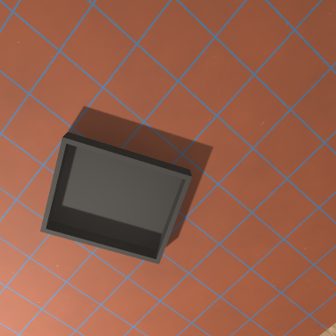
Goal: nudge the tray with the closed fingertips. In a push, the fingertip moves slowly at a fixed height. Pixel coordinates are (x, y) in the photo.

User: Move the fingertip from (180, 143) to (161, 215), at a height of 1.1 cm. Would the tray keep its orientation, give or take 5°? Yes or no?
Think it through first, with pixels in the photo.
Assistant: In the photo, it goes mostly down.
The center of mass is at (115, 198).
The push's line passes right of the center of mass.
Pushing down, right of the center of mass, turns it clockwise.
Answer: No
